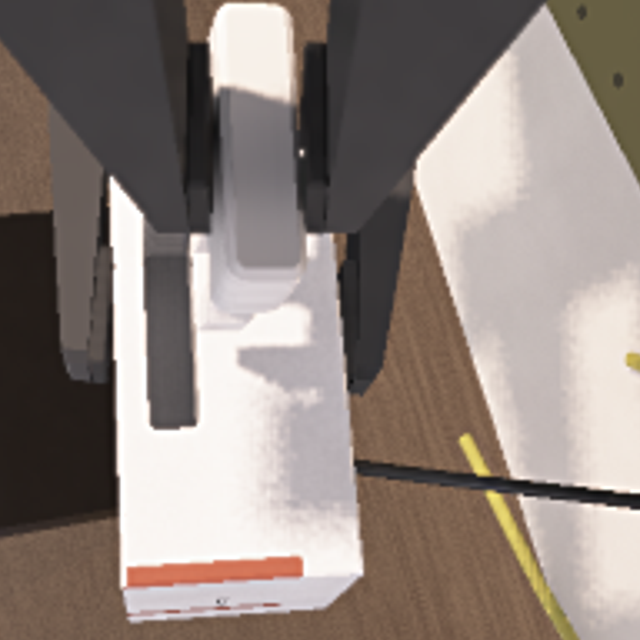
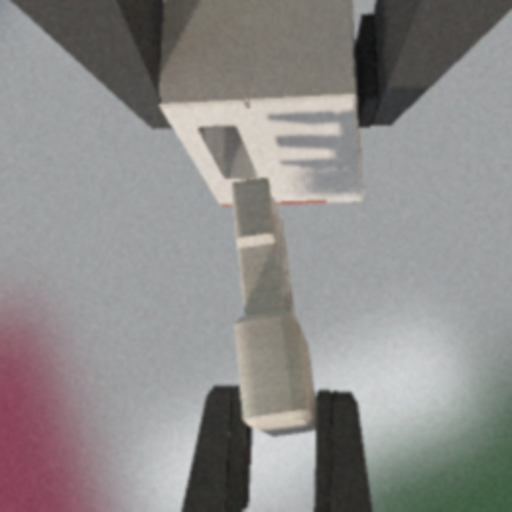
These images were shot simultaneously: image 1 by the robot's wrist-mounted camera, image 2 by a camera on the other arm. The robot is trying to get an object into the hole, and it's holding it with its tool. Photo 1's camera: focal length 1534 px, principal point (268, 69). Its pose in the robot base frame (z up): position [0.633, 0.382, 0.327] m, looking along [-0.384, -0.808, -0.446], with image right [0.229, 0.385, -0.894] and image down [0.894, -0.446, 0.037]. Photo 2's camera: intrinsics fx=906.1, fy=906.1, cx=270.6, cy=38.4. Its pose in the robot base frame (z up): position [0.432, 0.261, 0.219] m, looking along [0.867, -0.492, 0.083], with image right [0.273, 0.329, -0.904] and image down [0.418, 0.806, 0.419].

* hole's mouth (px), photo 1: (169, 317)
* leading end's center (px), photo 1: (215, 233)
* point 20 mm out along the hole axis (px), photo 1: (171, 274)
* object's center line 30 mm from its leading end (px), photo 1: (254, 149)
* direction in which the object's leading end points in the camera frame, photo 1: [-0.18, 0.42, 0.89]
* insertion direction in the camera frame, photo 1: [-0.07, 0.41, 0.91]
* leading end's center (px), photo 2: (258, 203)
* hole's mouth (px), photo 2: (229, 154)
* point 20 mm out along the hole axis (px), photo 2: (228, 266)
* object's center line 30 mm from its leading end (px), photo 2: (281, 394)
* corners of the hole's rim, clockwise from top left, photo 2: (195, 126), (236, 124), (259, 178), (224, 179)
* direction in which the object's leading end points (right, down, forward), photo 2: [-0.12, -0.88, 0.45]
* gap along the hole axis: 11.4 mm
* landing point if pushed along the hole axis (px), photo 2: (258, 138)
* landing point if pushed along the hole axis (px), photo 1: (212, 259)

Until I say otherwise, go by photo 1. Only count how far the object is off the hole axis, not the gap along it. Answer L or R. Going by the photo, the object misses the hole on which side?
R

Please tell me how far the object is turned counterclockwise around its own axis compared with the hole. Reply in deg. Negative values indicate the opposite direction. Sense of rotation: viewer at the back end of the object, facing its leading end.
-1

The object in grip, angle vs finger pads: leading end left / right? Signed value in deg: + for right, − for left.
-10

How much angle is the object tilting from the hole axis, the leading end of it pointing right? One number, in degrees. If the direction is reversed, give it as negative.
-7

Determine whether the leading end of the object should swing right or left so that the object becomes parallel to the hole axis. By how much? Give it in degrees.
right, 7°

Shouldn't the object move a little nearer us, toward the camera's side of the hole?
Yes

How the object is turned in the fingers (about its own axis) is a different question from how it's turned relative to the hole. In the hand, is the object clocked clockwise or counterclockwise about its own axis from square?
counterclockwise

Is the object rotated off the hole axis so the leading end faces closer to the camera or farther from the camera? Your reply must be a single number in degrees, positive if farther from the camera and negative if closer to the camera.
-1

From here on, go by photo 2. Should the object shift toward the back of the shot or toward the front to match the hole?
Toward the back
